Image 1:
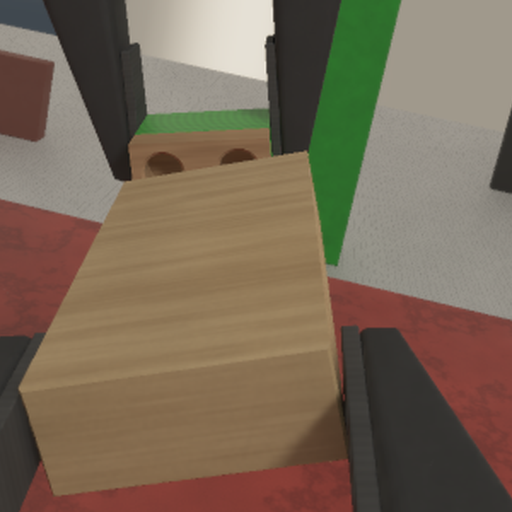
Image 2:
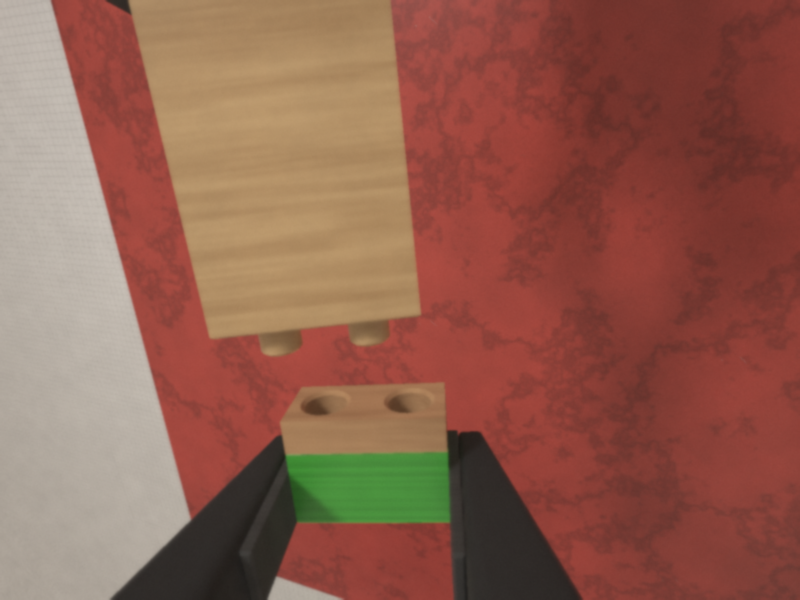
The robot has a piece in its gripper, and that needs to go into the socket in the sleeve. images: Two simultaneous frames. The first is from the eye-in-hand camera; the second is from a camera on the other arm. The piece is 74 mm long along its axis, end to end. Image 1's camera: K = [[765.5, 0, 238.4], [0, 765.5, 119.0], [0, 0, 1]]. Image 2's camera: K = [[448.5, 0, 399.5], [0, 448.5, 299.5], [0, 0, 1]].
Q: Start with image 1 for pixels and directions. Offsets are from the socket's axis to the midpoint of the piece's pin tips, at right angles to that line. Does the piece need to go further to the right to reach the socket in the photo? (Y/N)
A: N
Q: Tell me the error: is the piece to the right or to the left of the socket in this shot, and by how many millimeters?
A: To the right, 6.2 millimeters
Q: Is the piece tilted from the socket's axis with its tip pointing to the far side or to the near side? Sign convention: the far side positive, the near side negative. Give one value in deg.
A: 1
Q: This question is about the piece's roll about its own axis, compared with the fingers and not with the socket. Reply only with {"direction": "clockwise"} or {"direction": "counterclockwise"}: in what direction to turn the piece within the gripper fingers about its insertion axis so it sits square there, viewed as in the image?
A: {"direction": "clockwise"}
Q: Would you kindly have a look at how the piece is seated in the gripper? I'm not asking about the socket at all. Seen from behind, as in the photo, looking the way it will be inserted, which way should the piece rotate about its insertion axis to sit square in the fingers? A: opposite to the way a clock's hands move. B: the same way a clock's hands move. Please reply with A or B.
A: B
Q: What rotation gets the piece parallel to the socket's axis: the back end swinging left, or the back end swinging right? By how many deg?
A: 1 deg left
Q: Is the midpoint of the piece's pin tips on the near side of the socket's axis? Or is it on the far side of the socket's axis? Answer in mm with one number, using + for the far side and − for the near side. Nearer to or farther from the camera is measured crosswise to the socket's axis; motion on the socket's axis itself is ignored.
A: -2.6
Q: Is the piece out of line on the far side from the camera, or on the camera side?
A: On the camera side, 2.6 mm.
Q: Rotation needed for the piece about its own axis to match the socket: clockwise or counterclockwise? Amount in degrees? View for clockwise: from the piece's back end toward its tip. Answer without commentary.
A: 7 deg clockwise
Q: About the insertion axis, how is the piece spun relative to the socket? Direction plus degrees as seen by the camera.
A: CCW 7°
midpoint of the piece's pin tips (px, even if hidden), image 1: [224, 190]
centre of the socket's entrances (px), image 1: [200, 171]
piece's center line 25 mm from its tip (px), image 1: [215, 242]
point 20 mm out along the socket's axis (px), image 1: [188, 207]
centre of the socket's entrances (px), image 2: [367, 401]
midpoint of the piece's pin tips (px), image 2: [326, 344]
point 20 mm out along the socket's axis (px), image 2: [356, 308]
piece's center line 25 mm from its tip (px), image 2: [306, 217]
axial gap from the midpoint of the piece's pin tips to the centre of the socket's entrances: 12.9 mm
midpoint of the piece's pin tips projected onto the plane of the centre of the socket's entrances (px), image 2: [334, 402]
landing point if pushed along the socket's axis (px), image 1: [229, 168]
